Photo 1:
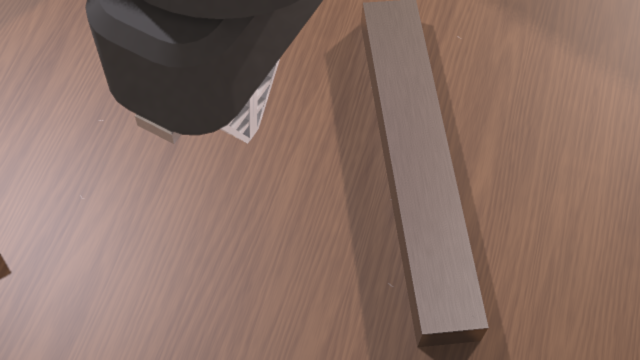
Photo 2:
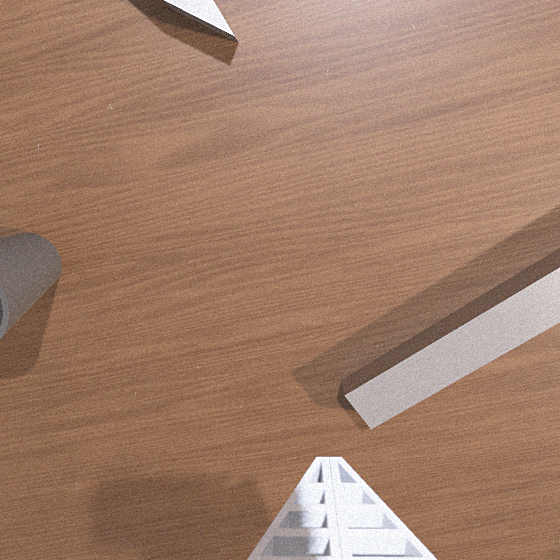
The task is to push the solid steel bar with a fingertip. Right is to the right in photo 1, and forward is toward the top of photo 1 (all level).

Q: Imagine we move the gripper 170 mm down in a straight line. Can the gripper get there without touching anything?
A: Yes
